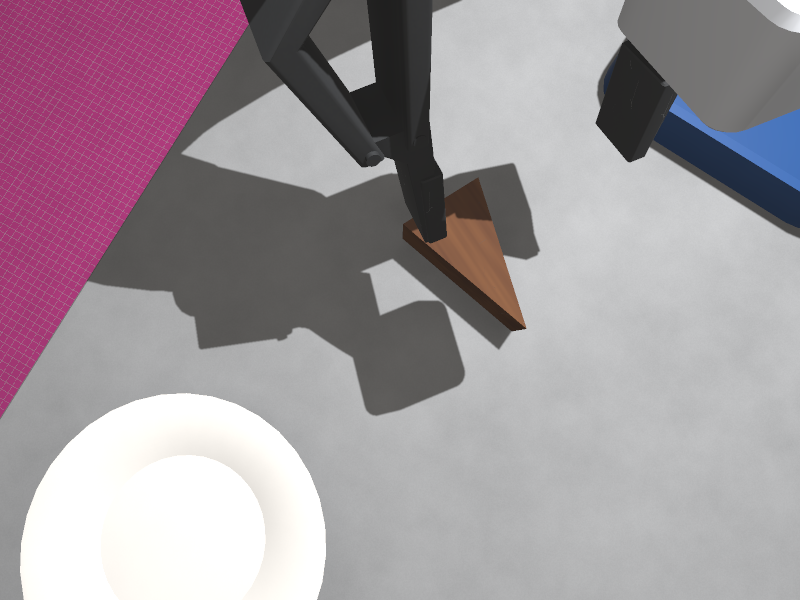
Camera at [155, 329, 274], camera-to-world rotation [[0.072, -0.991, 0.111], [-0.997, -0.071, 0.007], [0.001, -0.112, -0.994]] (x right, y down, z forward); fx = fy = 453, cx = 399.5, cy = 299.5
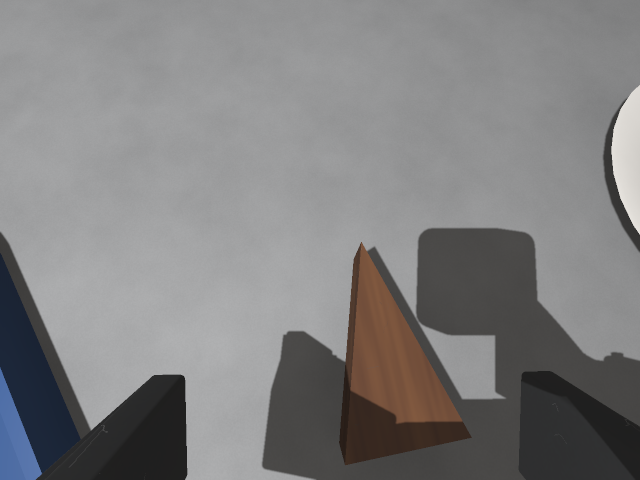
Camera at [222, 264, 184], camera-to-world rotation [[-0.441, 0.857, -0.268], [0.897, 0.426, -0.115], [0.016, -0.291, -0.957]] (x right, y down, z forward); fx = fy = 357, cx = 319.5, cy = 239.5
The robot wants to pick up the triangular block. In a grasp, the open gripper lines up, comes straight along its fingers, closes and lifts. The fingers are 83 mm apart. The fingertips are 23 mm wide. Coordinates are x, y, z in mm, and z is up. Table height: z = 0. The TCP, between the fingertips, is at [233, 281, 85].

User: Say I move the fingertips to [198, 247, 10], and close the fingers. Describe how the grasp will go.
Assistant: A finger hits the triangular block on the way in.

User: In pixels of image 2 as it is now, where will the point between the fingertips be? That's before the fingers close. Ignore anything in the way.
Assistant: [305, 286]

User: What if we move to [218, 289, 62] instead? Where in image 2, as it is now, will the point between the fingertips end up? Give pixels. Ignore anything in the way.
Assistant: [391, 373]

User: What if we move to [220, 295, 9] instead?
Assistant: [375, 376]

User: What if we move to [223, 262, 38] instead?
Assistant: [309, 349]

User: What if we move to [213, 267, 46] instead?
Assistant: [330, 331]
